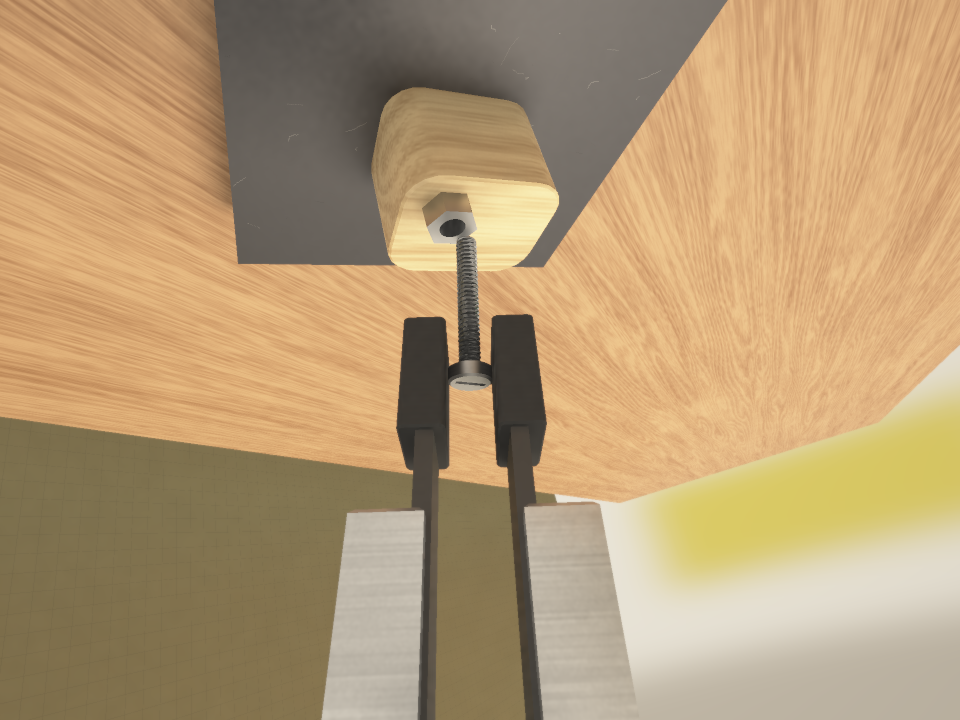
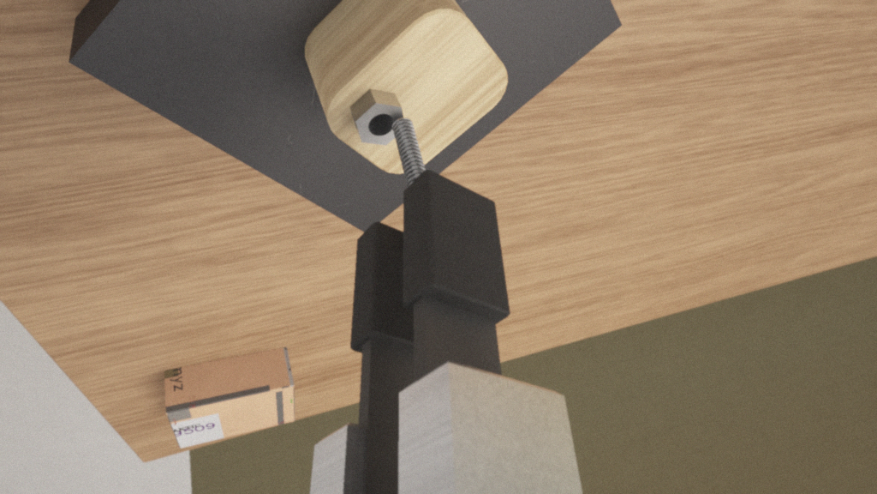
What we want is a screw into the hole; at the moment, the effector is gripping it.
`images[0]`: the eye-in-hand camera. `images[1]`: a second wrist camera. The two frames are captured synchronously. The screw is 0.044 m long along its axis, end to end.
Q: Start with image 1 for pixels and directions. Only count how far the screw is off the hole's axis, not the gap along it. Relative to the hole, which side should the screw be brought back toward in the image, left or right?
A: Left

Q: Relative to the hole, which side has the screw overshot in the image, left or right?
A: Right

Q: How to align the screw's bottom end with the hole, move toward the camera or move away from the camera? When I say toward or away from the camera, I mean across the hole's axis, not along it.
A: Toward

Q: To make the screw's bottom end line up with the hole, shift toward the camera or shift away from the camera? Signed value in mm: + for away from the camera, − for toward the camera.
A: -4.7

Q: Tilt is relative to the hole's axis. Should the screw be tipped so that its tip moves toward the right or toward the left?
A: Its tip should move toward the left.
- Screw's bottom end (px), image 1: (466, 241)
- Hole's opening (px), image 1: (452, 228)
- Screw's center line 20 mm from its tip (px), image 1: (468, 301)
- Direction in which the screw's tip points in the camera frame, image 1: [-0.04, -0.91, 0.41]
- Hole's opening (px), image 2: (381, 125)
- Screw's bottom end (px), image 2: (402, 124)
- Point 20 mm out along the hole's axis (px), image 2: (402, 171)
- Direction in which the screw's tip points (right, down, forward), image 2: [-0.23, -0.85, 0.48]
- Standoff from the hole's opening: 2.1 mm
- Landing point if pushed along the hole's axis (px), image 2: (400, 119)
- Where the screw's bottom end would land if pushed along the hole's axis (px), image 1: (464, 235)
